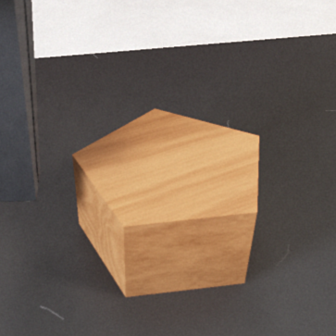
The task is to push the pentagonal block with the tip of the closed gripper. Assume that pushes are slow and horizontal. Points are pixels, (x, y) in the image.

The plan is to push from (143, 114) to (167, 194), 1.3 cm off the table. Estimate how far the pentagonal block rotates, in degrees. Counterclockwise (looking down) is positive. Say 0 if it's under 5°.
0
